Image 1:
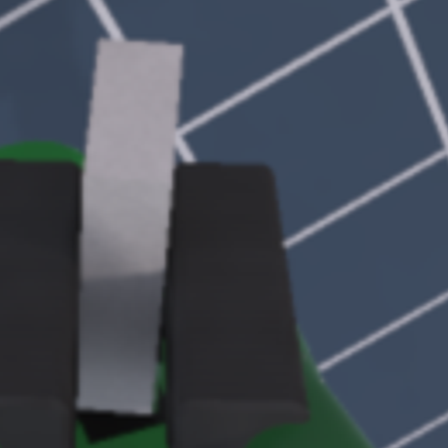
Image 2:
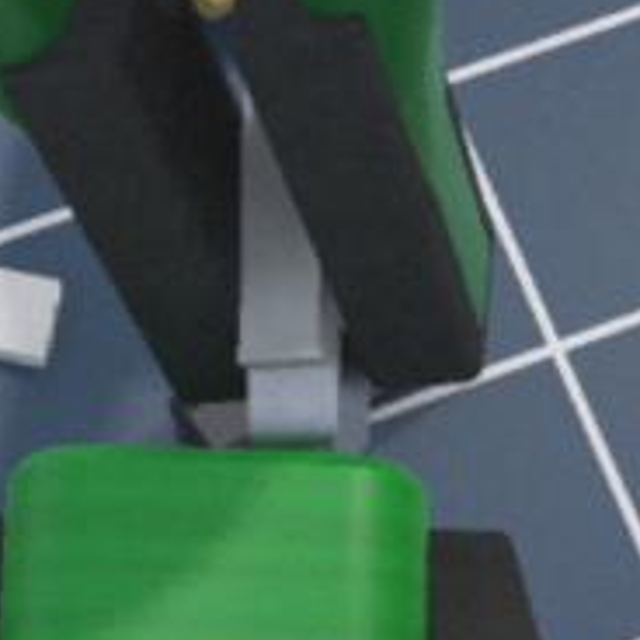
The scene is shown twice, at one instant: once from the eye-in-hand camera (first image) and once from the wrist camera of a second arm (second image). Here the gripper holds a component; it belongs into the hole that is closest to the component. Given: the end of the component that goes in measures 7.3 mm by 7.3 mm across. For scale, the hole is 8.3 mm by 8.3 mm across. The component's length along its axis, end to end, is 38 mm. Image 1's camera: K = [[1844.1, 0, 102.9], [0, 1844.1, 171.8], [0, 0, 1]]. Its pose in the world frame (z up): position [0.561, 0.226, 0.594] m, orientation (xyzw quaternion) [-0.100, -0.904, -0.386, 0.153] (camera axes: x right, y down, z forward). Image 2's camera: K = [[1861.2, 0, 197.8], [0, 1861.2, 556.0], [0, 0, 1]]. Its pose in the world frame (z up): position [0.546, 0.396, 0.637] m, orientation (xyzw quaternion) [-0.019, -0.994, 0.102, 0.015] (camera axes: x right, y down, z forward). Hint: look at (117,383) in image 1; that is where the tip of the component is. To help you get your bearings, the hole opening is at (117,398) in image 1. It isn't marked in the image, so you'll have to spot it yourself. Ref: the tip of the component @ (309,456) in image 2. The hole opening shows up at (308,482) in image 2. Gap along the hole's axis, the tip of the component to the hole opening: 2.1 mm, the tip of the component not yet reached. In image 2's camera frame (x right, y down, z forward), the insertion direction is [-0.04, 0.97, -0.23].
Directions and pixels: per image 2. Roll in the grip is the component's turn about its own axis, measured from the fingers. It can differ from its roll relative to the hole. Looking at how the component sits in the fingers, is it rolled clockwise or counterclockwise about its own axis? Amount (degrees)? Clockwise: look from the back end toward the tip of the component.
Clockwise, 4 degrees
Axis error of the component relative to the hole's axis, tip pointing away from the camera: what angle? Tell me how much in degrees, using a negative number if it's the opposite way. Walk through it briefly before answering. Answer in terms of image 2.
Tip at (309,456)
10 mm back along its center line: (310,329)
If it were straight, that would be at (312,334)
The difference has a component of 5.5 px towards the camera
At about 4.4 px/mm, that's 5.5 / 4.4 = 1.2 mm
Its back end leans asin(1.2 / 10) = 7° that way, so its tip points away from the camera
Final answer: +7
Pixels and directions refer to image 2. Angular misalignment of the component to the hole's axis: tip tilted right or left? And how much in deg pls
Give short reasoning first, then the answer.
Tip at (309,456)
10 mm back along its center line: (310,329)
If it were straight, that would be at (312,334)
The difference has a component of 1.7 px left
At about 12.79 px/mm, that's 1.7 / 12.79 = 0.1 mm
Its back end leans asin(0.1 / 10) = 1° that way, so its tip points right
Final answer: Right, 1 degree
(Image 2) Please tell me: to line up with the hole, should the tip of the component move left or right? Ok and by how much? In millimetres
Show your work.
Tip at (309,456), hole at (308,482)
Gap along the axis ≈ 2.1 mm
Pushed straight in, it lands at (308,482)
Its miss has a component of 0.0 px left
Scale that way ≈ 12.98 px/mm
Offset = 0.0 / 12.98 = 0.0 mm
Final answer: 0.0 mm
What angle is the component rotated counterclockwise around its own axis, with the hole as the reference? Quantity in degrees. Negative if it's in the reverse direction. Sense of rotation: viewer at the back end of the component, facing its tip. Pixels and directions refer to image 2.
-24
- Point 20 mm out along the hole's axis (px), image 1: (120,246)
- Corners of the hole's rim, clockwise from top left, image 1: (59,376), (145,353), (176,420), (89,445)
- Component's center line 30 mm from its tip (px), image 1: (130,174)
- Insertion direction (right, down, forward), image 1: [0.00, 0.72, 0.70]
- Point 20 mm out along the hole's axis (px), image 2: (314,240)
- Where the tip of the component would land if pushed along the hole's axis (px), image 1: (117,398)
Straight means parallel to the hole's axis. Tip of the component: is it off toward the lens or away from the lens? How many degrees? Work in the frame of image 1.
Away from the lens, 7°
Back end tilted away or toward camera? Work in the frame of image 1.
toward
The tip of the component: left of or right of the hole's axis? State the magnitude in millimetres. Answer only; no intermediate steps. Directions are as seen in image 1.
0.0 mm
